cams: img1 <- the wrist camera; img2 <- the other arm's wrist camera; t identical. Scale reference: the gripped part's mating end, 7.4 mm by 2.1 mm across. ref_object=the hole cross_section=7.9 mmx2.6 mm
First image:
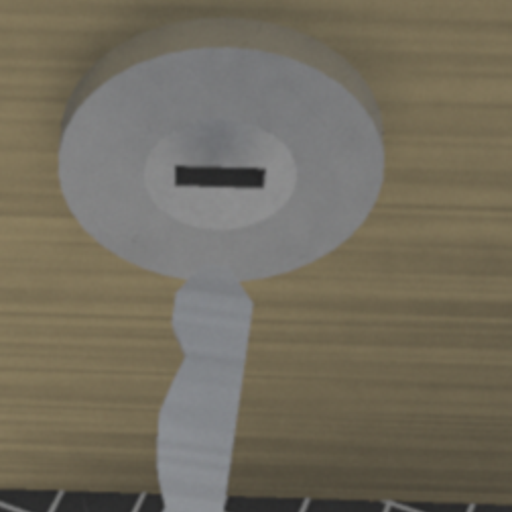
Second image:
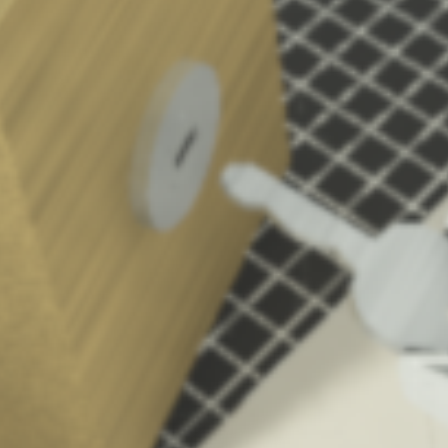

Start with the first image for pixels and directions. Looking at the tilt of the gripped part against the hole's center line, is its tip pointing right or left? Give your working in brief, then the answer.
Tip at [215, 268]
20 mm back along its center line: [183, 490]
If it were straight, that would be at [210, 462]
The difference has a component of 27.6 px left
At about 11.69 px/mm, that's 27.6 / 11.69 = 2.4 mm
Its rear end leans asin(2.4 / 20) = 7° that way, so its tip points right
So: Right
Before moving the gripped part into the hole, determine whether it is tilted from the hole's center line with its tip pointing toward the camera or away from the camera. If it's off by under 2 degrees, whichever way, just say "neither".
Toward
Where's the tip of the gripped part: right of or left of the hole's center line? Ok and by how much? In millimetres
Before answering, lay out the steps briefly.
Tip at [215, 268], hole at [220, 176]
Gap along the axis ≈ 6.5 mm
Pushed straight in, it lands at [217, 210]
Its miss has a component of 2.0 px left
Scale that way ≈ 11.2 px/mm
Offset = 2.0 / 11.2 = 0.2 mm
So: Left, 0.2 mm
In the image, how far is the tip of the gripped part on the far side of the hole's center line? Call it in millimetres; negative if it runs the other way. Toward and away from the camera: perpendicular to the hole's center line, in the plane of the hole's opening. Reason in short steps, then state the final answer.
The first image: tip at [215, 268], hole at [220, 176]
The second image: tip at [224, 173], hole at [185, 147]
Let g be the gap along the axis, d the offset away from the first image's camera, and s the offset to the right in the first image
s ≈ -0.2 mm
In the first image it looks 7.7 mm out along the axis: 0.74 g + 0.68 d = 7.7
In the second image it looks 7.3 mm out along the axis: 0.94 g + 0.28 d + 0.18 s = 7.3
Solving: g = 6.6 mm, d = 4.2 mm
So: 4.2
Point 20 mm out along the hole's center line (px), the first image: [215, 366]
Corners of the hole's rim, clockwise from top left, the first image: [175, 164], [266, 167], [264, 188], [174, 186]
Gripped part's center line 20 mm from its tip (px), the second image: [326, 236]
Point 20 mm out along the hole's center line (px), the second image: [298, 177]
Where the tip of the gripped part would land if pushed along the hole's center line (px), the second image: [188, 163]
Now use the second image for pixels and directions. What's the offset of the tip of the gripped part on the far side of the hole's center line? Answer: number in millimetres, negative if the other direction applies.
3.5
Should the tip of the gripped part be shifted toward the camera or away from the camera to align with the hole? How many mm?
Toward, 3.5 mm
